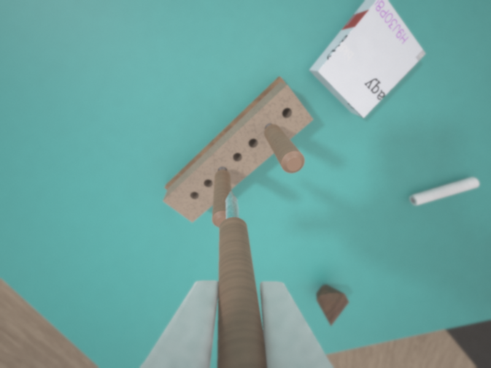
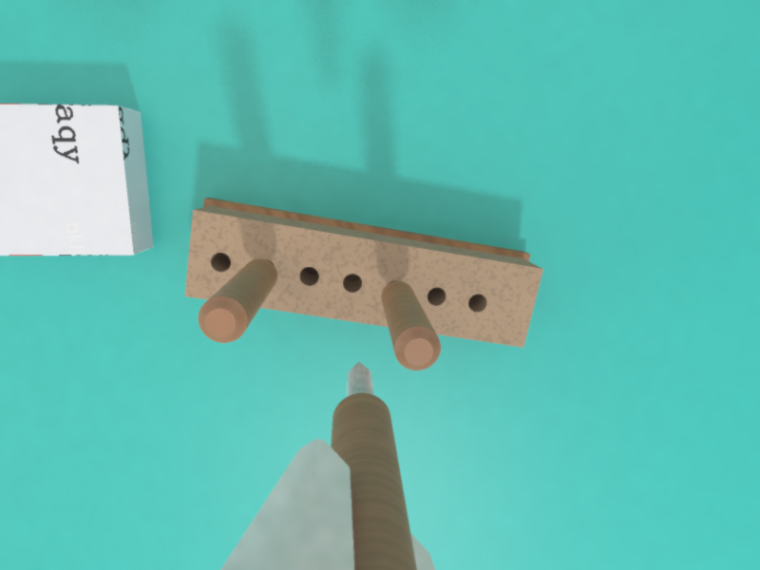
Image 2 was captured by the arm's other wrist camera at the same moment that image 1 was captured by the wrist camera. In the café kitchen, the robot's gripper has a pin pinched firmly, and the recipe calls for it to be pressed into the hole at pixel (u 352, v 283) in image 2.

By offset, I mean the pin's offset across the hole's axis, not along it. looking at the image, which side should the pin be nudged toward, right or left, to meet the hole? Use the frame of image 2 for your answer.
left
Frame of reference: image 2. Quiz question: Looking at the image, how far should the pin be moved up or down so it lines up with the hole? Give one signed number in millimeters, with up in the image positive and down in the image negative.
+7 mm
